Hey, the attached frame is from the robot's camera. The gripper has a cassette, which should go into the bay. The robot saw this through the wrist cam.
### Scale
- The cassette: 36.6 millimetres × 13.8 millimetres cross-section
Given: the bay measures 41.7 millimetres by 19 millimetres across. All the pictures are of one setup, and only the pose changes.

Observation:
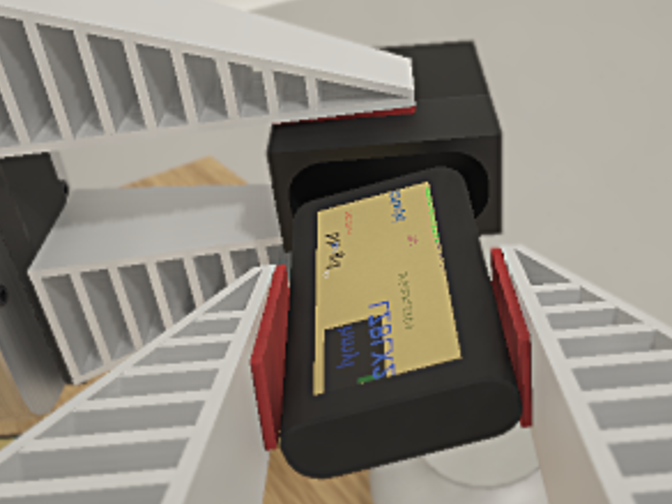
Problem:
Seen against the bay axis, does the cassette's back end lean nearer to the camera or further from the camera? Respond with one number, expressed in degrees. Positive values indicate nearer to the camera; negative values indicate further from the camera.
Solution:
-1
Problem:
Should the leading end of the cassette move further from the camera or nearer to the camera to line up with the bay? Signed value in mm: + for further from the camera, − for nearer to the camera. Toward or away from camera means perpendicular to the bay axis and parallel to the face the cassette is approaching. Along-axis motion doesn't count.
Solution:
-1.8
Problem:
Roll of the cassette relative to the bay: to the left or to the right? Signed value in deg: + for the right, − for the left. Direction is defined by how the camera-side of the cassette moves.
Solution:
-12
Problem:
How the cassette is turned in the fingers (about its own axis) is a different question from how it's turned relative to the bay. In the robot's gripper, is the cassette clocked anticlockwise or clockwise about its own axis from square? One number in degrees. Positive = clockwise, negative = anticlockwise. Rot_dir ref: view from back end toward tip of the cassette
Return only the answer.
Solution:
-12
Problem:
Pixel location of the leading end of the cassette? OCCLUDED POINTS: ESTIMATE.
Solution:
(381, 209)
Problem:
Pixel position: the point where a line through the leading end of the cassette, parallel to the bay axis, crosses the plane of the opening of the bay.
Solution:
(381, 203)

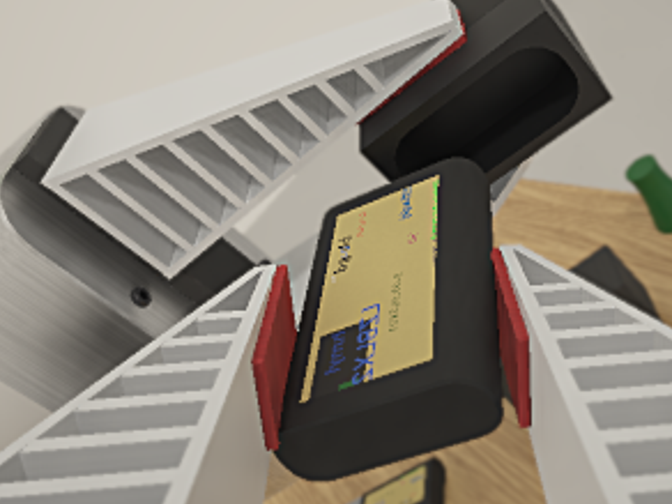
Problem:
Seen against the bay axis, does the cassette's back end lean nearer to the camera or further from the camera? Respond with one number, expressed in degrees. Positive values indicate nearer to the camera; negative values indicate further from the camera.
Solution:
-2
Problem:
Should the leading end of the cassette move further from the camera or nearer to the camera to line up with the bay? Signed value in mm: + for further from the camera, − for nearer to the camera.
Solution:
-11.0
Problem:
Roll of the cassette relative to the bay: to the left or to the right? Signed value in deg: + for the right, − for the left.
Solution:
11
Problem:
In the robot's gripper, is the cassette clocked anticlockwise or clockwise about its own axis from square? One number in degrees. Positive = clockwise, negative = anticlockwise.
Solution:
-25
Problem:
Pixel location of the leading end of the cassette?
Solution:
(404, 206)
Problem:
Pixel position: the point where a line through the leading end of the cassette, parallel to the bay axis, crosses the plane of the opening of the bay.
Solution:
(403, 185)

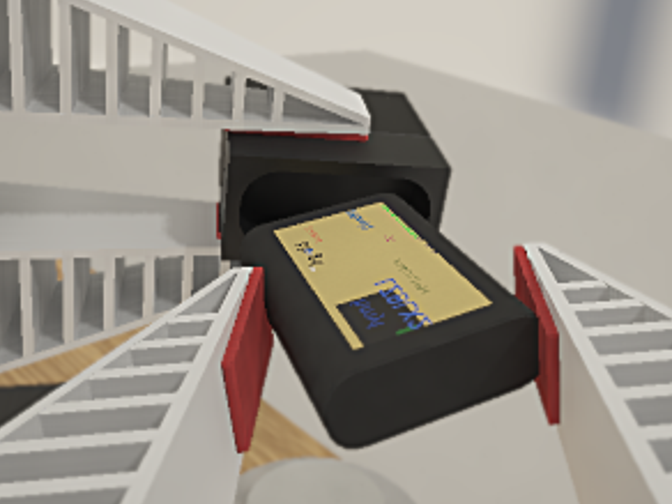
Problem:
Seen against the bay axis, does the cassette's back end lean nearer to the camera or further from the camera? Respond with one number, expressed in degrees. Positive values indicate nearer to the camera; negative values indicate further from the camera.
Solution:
4
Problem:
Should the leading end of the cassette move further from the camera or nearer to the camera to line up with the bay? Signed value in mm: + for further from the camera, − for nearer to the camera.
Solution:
-0.6
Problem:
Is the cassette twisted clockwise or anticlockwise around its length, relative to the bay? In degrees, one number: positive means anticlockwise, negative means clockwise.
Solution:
14
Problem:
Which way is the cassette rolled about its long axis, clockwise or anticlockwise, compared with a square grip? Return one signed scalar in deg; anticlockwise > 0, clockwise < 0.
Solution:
2
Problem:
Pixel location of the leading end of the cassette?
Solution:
(326, 237)
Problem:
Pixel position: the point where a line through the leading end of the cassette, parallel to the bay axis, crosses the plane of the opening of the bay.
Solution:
(322, 220)

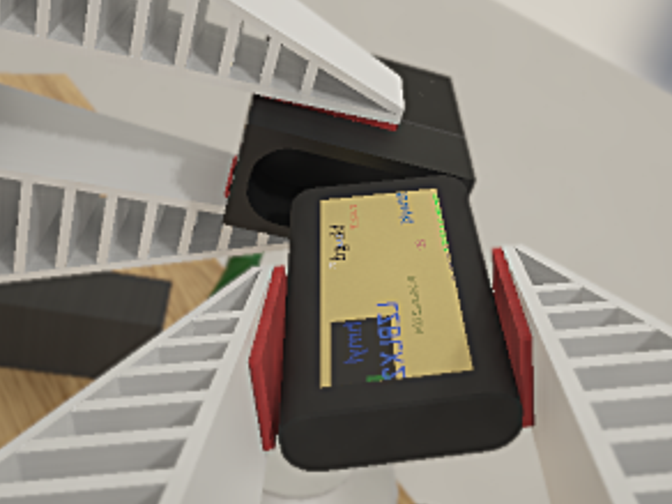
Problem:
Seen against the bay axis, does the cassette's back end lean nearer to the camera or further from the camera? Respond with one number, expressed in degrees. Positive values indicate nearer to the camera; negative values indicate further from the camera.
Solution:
-2
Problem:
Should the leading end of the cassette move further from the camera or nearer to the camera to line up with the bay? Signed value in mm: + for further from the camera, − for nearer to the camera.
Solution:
-0.6
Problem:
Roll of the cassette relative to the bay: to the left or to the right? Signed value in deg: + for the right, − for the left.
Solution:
-22
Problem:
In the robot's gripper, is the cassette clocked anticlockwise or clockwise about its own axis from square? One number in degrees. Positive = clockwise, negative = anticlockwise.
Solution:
0
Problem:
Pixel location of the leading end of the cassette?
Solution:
(380, 207)
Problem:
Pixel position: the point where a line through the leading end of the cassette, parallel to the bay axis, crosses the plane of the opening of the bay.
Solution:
(379, 203)

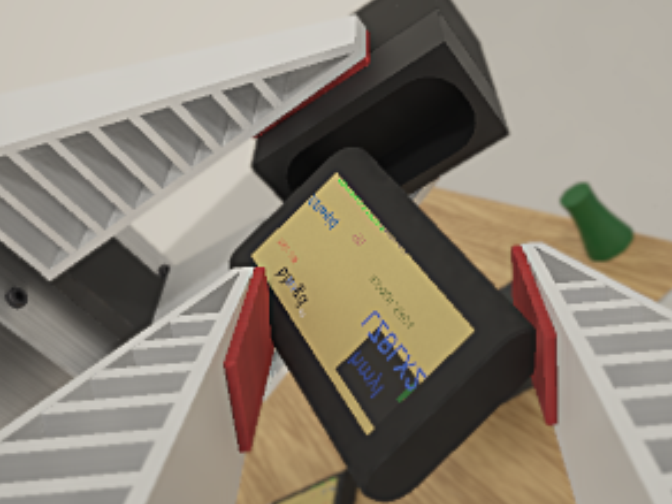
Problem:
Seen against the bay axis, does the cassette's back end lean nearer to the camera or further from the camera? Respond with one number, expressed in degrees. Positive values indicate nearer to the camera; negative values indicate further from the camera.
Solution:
-2
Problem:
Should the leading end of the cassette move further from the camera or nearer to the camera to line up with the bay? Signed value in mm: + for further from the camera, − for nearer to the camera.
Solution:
-11.8
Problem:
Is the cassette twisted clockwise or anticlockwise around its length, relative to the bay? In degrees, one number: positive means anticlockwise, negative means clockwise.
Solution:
1
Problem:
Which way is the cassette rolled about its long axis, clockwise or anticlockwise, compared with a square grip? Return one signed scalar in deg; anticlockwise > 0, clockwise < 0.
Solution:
30
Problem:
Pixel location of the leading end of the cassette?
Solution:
(303, 216)
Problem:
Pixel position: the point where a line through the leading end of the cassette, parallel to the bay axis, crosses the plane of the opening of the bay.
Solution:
(305, 196)

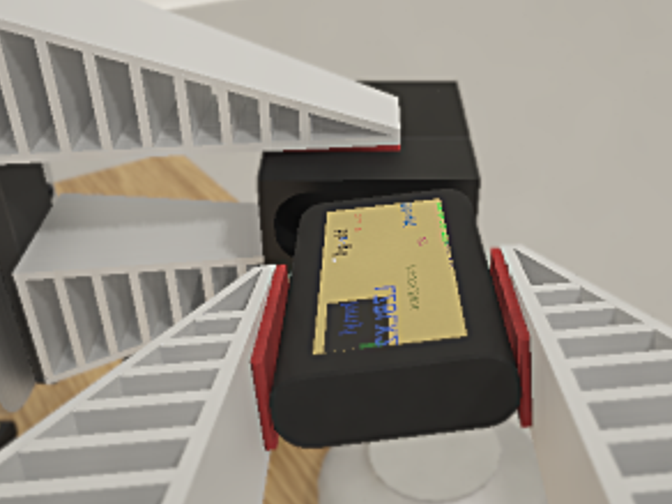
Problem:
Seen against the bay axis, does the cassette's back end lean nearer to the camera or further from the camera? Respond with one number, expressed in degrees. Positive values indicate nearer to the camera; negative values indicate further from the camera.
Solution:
8
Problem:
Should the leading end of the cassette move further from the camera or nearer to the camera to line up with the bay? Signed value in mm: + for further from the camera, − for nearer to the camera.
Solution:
5.4
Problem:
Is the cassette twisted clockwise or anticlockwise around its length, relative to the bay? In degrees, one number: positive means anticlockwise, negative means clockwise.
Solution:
7
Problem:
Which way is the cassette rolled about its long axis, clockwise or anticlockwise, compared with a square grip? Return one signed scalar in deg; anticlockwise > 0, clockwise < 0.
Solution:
2
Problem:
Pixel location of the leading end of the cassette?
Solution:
(387, 224)
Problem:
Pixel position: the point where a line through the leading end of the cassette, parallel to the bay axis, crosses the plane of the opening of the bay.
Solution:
(386, 207)

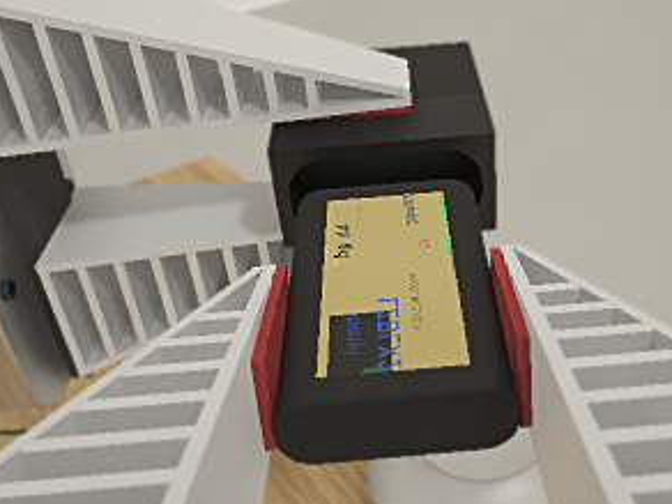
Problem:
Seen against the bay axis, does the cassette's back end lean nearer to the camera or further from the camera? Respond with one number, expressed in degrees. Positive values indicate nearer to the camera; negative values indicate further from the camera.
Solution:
0
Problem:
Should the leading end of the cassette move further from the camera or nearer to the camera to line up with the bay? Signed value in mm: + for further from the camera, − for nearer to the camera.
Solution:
0.0
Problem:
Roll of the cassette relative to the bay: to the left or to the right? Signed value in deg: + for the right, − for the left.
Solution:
0
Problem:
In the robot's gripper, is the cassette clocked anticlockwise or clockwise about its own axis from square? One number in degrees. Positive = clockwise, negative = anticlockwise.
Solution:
0
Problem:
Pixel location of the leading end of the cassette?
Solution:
(387, 211)
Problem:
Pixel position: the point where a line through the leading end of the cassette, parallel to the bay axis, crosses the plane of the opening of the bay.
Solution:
(386, 192)

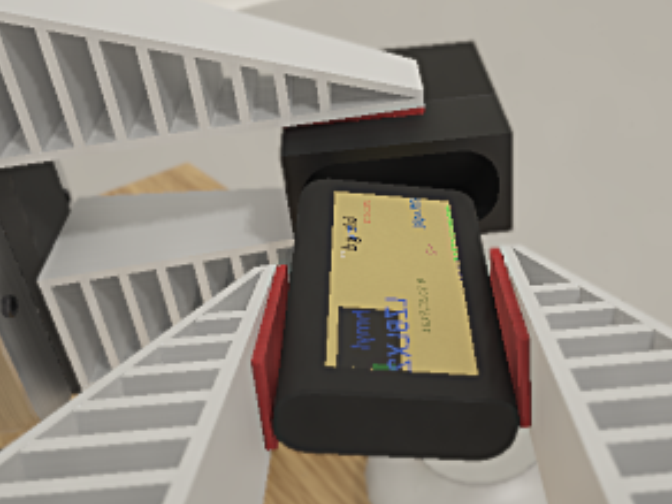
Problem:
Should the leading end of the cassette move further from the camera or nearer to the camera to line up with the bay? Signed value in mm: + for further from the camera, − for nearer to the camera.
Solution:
-1.0
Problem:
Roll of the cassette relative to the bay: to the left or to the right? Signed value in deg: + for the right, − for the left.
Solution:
12
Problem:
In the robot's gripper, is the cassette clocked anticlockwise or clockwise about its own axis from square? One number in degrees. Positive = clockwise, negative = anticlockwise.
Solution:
12
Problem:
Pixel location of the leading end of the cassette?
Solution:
(387, 211)
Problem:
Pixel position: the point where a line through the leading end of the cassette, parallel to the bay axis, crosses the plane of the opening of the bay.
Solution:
(386, 202)
